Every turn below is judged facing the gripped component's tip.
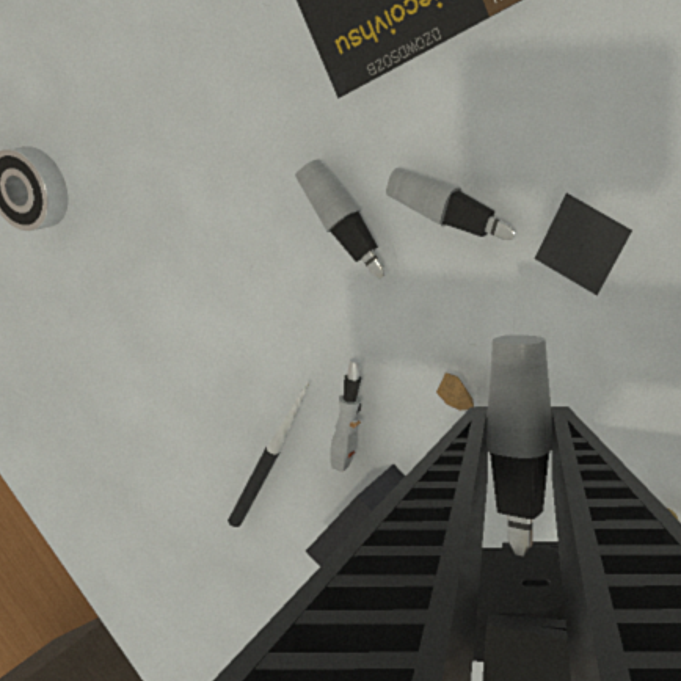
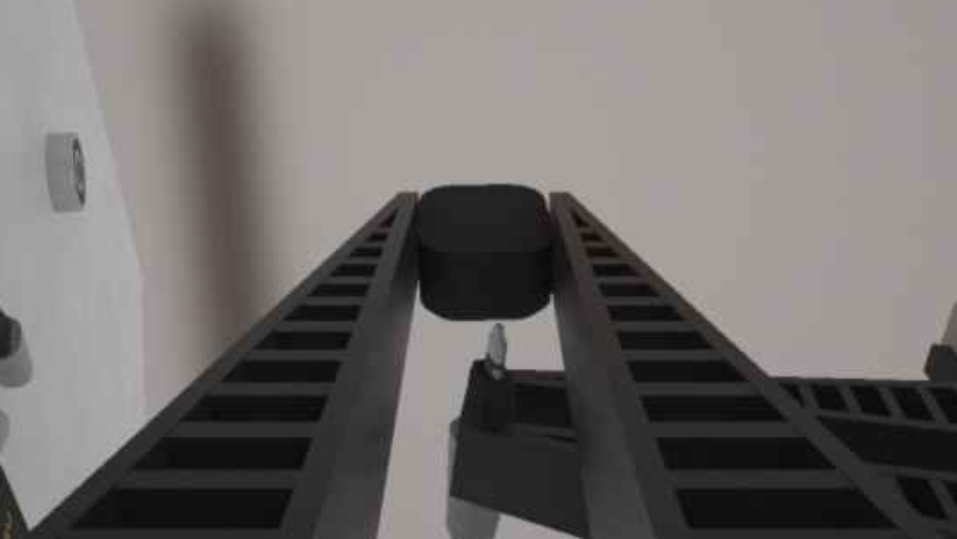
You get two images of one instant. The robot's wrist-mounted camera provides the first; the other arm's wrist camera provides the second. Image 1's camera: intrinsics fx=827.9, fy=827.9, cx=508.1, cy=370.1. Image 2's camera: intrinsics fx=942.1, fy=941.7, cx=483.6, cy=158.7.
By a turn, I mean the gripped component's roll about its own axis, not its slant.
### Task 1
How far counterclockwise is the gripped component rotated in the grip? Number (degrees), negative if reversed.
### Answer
26.8
